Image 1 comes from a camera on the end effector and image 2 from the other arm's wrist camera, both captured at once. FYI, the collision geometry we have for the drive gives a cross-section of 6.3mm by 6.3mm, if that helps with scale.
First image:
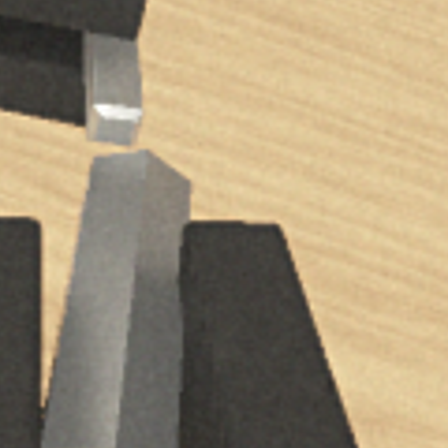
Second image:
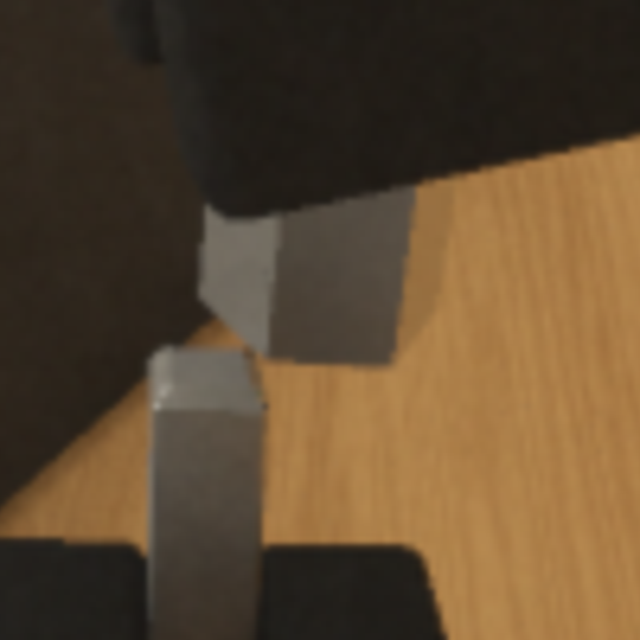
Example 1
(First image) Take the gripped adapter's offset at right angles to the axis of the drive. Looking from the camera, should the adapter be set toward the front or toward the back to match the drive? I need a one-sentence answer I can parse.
It should be set toward the front.

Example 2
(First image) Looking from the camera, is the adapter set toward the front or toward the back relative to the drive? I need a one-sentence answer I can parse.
It is set toward the back.

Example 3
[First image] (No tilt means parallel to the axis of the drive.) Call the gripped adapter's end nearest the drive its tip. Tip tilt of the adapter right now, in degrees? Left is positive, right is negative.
-8°

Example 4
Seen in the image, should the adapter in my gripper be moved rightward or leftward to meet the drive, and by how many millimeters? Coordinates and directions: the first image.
Leftward, 2.2 mm

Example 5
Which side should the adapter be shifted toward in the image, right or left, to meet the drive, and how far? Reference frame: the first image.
Left, 2.2 mm
